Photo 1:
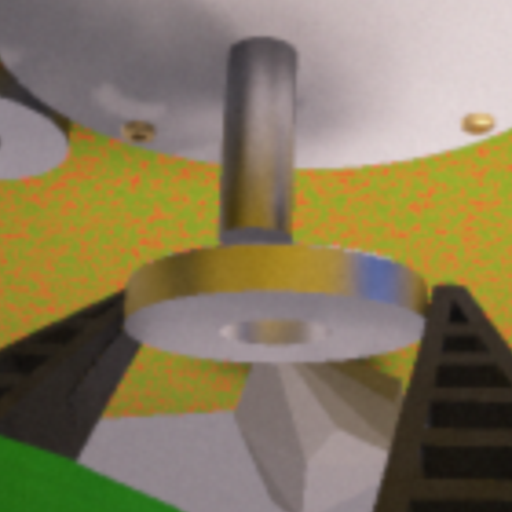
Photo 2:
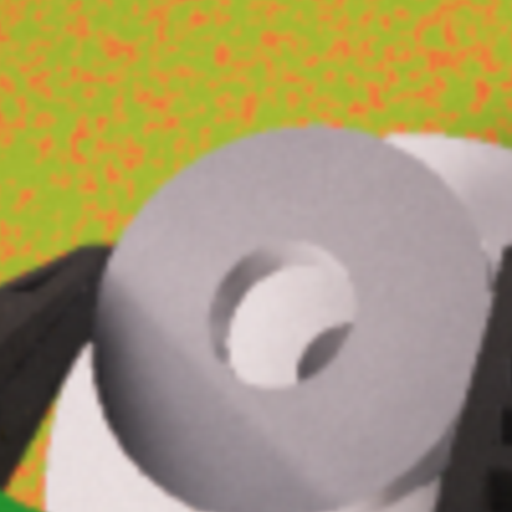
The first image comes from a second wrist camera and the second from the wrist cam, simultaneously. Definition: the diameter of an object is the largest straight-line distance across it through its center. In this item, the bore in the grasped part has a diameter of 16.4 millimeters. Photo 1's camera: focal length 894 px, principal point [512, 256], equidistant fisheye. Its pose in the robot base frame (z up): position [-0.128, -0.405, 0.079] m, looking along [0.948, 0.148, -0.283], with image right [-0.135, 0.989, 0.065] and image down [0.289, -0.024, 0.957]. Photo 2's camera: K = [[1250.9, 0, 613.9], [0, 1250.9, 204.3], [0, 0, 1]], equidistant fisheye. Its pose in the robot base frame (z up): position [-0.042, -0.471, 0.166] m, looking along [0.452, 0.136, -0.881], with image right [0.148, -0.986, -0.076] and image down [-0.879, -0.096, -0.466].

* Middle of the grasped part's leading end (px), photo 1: [276, 291]
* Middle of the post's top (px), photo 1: [255, 239]
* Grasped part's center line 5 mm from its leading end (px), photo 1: [276, 324]
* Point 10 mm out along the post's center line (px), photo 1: [254, 304]
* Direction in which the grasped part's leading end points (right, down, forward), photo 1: [-0.07, -0.95, 0.30]
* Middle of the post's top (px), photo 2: [344, 369]
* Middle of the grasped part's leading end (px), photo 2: [298, 334]
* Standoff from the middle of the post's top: 7.9 mm
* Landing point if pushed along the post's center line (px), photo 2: [319, 360]
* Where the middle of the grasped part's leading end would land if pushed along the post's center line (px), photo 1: [277, 240]
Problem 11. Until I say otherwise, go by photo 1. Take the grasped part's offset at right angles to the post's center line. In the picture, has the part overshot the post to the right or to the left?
It has overshot to the right.
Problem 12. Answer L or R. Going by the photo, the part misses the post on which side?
R
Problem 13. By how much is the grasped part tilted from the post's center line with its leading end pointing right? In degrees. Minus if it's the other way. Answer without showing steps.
0
